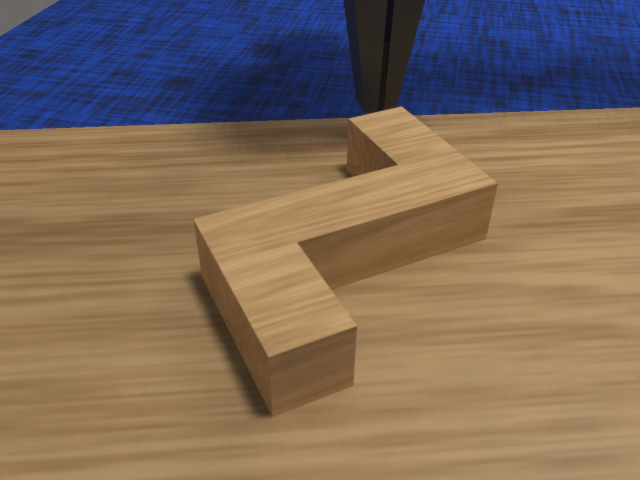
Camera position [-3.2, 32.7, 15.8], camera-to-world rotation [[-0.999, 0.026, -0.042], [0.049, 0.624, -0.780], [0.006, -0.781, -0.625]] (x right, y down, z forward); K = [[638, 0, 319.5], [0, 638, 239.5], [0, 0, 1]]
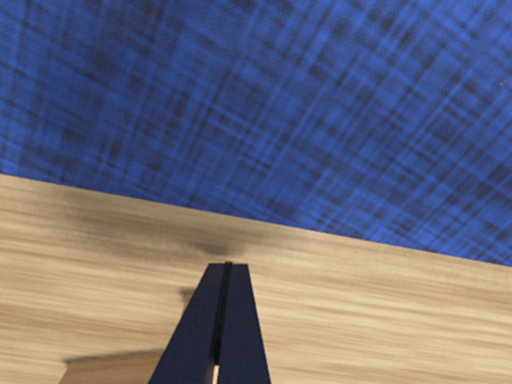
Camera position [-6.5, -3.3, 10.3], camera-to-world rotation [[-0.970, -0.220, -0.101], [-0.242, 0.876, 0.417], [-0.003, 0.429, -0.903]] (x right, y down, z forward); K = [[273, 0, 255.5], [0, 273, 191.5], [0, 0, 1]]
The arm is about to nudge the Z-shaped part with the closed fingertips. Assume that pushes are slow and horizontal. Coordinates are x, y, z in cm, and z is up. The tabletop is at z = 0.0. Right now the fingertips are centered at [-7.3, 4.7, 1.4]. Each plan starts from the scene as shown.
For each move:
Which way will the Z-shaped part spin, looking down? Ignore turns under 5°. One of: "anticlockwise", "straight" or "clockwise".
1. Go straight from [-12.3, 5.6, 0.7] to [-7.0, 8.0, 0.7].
anticlockwise
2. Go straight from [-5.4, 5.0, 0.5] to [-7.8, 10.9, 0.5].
clockwise
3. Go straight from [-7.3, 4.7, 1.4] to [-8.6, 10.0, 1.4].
clockwise
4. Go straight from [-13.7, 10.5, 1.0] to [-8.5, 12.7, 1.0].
straight
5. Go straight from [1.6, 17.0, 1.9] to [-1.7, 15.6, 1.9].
straight
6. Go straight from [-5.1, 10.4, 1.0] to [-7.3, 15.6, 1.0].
clockwise
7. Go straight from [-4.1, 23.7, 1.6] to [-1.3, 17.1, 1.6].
clockwise
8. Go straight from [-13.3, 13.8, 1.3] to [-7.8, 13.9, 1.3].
anticlockwise
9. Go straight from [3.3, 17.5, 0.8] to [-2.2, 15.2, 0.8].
straight
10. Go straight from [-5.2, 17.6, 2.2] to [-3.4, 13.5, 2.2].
clockwise
